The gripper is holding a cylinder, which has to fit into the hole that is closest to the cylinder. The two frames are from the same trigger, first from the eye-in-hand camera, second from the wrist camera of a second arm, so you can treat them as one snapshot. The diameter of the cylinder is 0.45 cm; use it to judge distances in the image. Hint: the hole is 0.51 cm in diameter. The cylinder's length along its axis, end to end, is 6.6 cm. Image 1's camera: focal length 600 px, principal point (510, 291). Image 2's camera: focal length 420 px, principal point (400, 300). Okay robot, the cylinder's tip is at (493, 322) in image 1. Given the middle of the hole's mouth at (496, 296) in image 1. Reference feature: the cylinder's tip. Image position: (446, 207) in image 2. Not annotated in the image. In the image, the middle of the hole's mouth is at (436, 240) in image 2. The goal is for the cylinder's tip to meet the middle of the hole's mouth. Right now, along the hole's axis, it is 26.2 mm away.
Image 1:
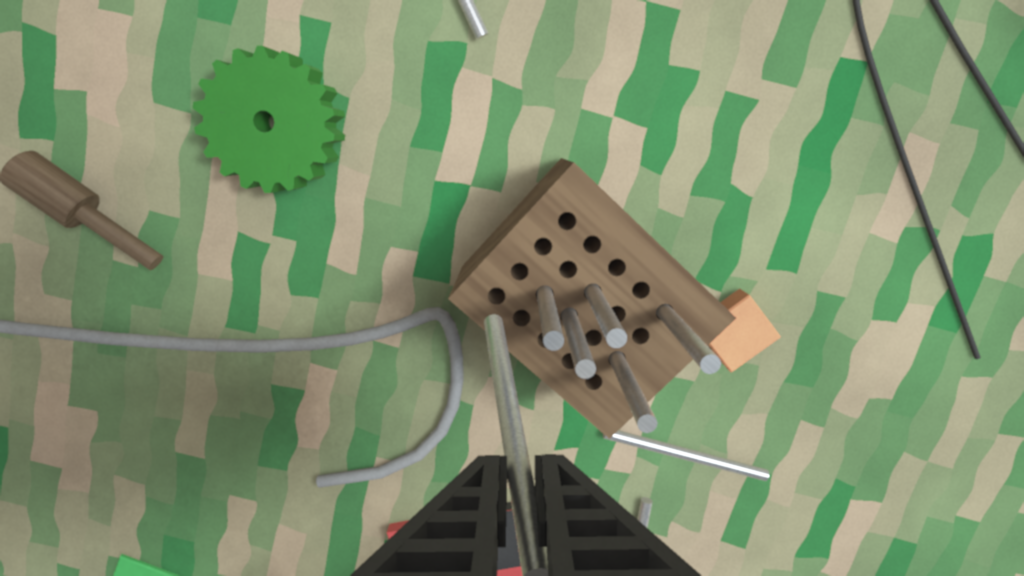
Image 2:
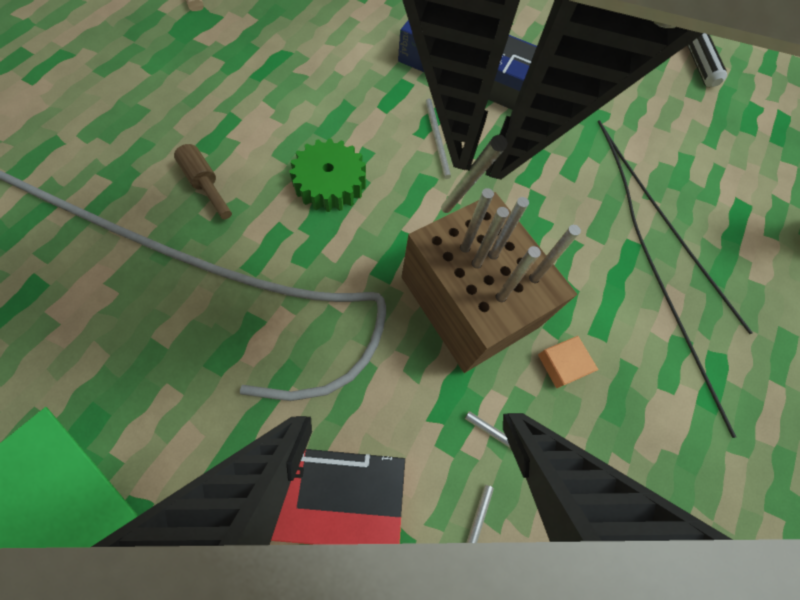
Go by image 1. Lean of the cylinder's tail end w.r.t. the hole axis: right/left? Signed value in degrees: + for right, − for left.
8

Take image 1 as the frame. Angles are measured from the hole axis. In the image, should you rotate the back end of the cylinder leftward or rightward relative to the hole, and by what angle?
Leftward, 8°

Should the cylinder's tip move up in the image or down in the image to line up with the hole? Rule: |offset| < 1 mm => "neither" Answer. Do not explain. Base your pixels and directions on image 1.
neither

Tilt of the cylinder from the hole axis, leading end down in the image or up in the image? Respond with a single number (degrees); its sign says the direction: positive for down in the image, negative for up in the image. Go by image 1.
-19
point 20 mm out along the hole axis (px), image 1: (494, 315)
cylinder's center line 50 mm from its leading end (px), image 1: (522, 491)
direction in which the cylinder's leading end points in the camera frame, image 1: [-0.13, -0.54, 0.83]
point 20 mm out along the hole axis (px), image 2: (443, 216)
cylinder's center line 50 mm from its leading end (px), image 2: (481, 164)
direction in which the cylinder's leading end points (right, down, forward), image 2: [-0.10, 0.04, 0.99]
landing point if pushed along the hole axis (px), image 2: (436, 240)
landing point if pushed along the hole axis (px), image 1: (496, 295)

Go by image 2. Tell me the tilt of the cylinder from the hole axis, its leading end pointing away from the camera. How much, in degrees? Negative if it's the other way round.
19
